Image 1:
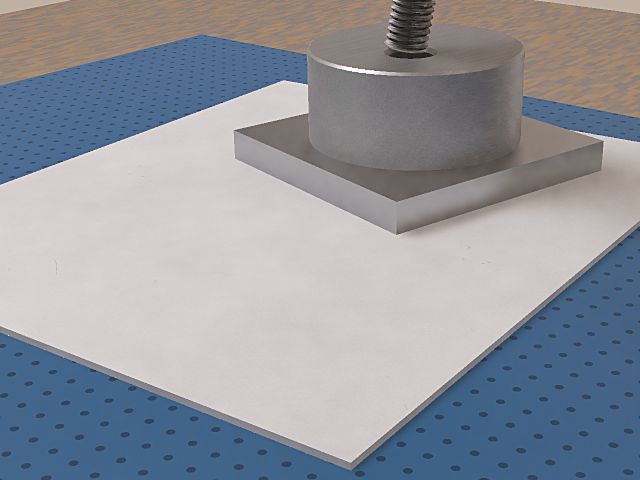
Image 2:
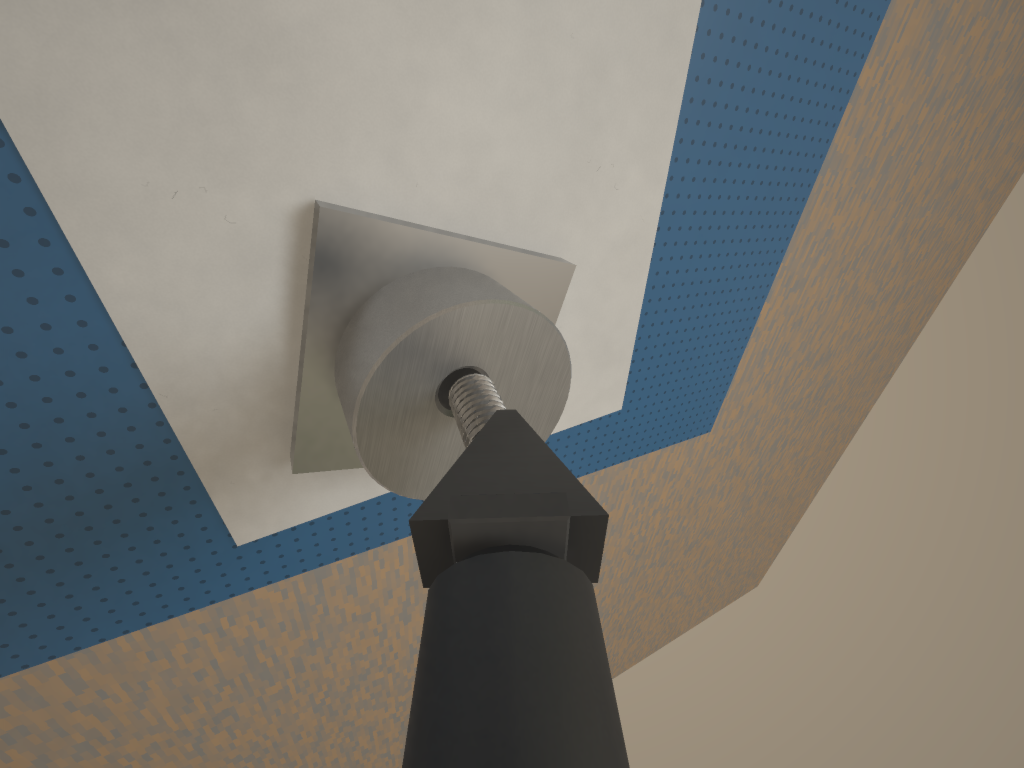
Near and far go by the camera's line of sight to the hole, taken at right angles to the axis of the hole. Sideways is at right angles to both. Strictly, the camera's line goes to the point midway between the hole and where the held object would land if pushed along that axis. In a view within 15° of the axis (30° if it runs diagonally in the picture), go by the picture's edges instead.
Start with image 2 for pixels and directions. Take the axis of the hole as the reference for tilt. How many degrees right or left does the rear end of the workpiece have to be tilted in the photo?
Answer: 9° right.
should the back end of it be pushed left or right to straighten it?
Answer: right
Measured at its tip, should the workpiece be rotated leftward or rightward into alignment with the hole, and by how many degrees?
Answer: Leftward, 9°
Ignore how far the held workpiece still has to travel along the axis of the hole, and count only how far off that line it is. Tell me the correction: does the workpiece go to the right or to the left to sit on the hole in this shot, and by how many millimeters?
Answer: To the left, 2 millimeters
